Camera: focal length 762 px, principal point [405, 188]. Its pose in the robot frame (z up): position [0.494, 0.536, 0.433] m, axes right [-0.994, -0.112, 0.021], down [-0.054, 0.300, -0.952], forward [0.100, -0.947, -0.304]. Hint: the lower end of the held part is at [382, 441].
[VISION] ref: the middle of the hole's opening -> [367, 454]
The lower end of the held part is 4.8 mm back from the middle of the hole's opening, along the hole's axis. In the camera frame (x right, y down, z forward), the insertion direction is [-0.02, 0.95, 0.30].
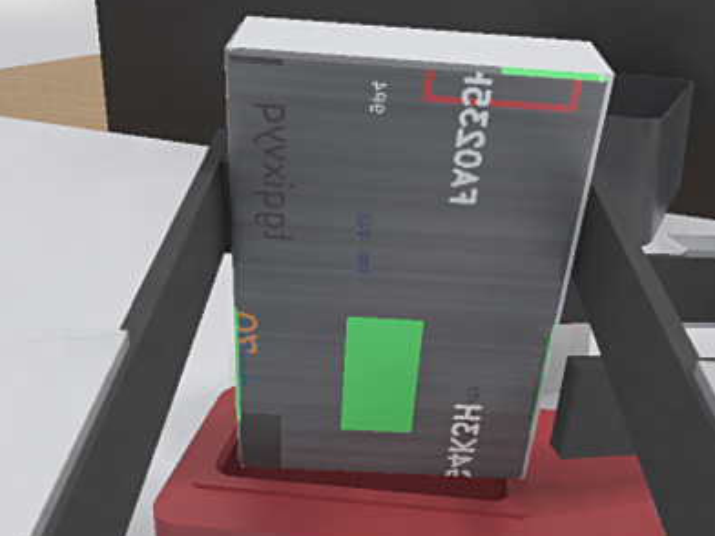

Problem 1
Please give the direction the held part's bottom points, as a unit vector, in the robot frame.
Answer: [0.08, -0.18, -0.98]
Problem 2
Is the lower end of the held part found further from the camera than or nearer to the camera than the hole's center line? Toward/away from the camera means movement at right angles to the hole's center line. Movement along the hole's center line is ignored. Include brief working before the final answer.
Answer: Bottom at [382, 441], hole at [367, 454]
Gap along the axis ≈ 4.8 mm
Pushed straight in, it lands at [382, 458]
Its miss has a component of 4.0 px nearer to the camera
Scale that way ≈ 2.66 px/mm
Offset = 4.0 / 2.66 = 1.5 mm
=> Nearer
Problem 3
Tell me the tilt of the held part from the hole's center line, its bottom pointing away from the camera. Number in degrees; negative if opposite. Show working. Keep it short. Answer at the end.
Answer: Bottom at [382, 441]
50 mm back along its center line: [398, 267]
If it were straight, that would be at [385, 246]
The difference has a component of 17.0 px nearer to the camera
At about 1.84 px/mm, that's 17.0 / 1.84 = 9.2 mm
Its tail end leans asin(9.2 / 50) = 11° that way, so its bottom points further from the camera
=> 11
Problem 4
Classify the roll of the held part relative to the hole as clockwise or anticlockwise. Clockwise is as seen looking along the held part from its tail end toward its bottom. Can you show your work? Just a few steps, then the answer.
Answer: Across its bottom, its midline runs from [245, 435] to [516, 448]
Matched to the hole, that would run from [250, 421] to [518, 462]
So it's rolled about 8° anticlockwise
=> Anticlockwise
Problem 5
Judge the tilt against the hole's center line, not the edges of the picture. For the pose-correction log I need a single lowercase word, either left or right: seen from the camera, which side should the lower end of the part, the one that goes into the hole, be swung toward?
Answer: right
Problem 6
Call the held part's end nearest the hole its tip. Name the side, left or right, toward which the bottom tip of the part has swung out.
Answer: left
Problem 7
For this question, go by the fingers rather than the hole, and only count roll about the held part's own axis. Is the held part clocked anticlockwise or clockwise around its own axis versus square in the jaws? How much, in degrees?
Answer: 0°
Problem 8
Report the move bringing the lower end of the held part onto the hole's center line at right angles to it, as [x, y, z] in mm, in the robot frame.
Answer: [3.8, -1.0, 0.0]
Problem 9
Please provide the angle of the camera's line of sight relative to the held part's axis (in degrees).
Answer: 43°
